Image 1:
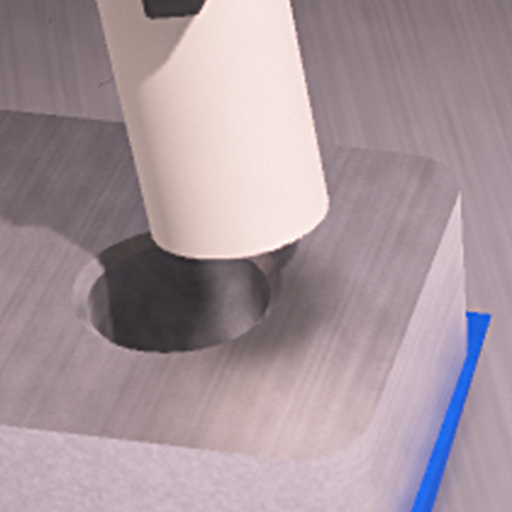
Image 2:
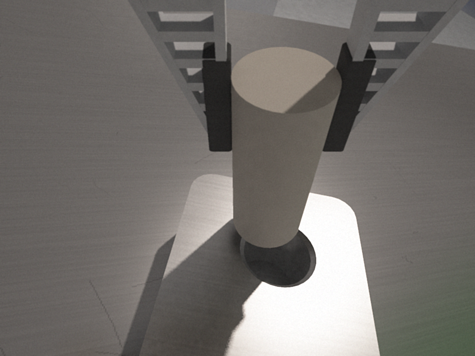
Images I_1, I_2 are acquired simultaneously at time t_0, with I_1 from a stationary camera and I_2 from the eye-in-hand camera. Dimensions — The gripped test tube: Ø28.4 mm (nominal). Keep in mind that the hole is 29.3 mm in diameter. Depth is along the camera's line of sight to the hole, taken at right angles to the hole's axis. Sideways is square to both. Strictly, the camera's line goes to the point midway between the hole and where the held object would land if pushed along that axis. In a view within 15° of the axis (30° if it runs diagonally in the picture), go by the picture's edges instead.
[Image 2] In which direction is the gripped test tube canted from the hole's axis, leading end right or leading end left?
Right

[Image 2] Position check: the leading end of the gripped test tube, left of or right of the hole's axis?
Left

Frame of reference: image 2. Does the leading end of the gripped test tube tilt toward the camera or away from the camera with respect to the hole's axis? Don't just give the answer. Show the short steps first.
If it were straight, the gripped test tube would be seen about 41° from end-on
It's seen about 31° from end-on
Its rear end leans 41 - 31 = 10° toward the camera, so its leading end points away from the camera
=> Away

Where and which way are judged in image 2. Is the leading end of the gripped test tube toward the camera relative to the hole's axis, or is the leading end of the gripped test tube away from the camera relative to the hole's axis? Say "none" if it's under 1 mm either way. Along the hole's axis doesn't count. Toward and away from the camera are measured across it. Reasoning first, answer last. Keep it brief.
Image 2: leading end at [266, 218], hole at [278, 251]
Image 1: leading end at [241, 222], hole at [177, 288]
Let g be the gap along the axis, d the offset away from image 2's camera, and s the offset to the right in image 2
s ≈ -9.8 mm
In image 2 it looks 10.3 mm out along the axis: 0.59 g + 0.8 d + 0.05 s = 10.3
In image 1 it looks 9.2 mm out along the axis: 0.8 g - 0.36 d - 0.48 s = 9.2
Solving: g = 8.8 mm, d = 7.0 mm
=> Away

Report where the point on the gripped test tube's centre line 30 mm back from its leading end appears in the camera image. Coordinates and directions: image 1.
[203, 47]

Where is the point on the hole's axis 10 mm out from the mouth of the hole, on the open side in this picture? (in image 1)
[170, 237]

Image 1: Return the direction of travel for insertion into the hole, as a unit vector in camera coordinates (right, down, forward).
[-0.02, 0.73, 0.68]

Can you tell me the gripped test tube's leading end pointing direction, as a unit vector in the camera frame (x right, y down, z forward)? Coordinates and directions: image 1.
[0.10, 0.83, 0.55]

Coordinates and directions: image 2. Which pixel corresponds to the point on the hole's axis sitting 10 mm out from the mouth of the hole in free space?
[284, 237]

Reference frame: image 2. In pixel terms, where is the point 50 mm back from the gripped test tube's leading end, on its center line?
[278, 134]

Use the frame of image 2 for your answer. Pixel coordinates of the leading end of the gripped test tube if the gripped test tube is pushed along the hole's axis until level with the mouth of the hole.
[262, 230]

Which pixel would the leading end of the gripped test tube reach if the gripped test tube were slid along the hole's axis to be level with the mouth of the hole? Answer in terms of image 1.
[246, 266]

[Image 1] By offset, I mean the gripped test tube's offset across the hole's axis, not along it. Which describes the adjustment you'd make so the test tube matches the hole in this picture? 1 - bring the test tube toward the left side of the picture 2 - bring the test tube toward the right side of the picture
1

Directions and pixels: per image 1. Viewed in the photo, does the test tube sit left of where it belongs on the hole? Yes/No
No

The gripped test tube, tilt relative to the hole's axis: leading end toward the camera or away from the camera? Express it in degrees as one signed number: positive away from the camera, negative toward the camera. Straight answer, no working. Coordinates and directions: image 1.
-10

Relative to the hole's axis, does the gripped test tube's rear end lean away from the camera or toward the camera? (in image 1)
Away
